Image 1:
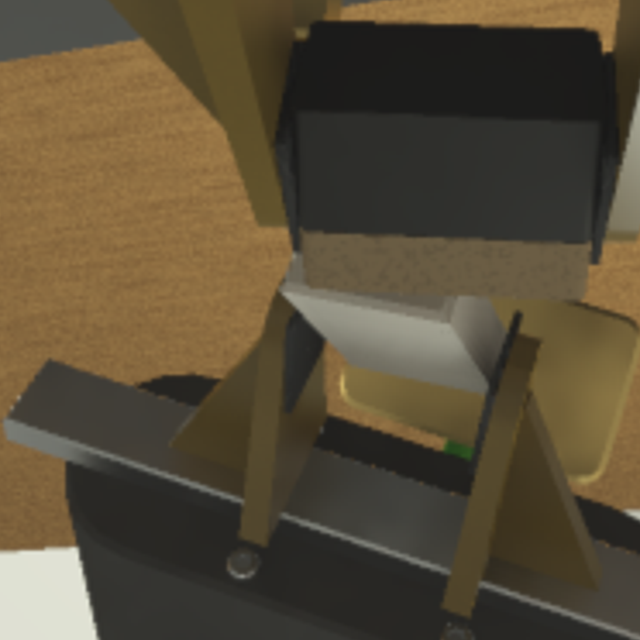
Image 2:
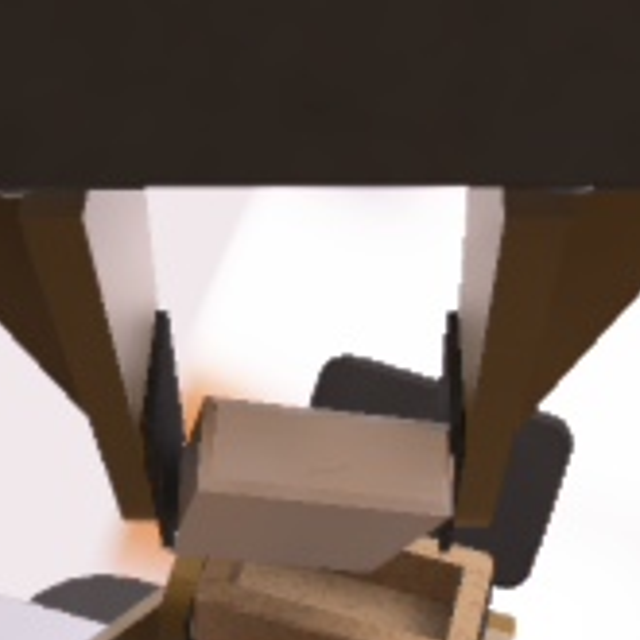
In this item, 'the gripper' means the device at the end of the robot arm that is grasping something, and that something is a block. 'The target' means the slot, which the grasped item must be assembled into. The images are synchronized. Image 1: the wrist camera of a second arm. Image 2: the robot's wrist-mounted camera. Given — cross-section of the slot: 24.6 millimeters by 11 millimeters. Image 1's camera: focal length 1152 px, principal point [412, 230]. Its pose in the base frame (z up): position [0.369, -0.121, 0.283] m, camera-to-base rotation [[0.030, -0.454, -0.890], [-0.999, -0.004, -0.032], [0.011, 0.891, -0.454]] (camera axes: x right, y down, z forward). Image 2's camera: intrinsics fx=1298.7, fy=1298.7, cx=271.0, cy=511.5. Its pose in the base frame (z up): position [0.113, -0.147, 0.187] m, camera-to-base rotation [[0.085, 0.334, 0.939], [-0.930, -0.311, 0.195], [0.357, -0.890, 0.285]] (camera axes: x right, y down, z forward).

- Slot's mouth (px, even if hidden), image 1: [447, 245]
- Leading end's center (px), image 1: [370, 272]
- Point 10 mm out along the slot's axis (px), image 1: [446, 308]
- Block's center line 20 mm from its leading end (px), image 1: [411, 328]
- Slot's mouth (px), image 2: [347, 574]
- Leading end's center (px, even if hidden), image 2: [270, 527]
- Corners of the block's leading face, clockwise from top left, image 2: [180, 489], [361, 508], [358, 564], [175, 546]
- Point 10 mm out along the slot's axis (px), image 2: [359, 516]
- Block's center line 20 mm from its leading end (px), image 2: [304, 485]
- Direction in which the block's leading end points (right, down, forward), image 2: [-0.16, 0.20, 0.97]
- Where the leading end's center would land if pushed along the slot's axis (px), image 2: [266, 558]
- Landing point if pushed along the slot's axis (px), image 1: [368, 237]
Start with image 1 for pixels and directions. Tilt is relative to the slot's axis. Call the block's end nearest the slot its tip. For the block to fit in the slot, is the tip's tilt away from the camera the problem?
No
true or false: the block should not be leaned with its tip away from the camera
false
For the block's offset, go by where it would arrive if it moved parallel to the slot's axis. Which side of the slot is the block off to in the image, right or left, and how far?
Left, 9 mm
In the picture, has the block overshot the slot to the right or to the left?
It has overshot to the left.
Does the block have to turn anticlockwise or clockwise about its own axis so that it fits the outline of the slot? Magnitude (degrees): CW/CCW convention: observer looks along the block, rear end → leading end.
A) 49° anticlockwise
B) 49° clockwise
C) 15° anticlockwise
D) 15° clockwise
D
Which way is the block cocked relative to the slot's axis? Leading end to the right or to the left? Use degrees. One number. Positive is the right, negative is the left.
-14
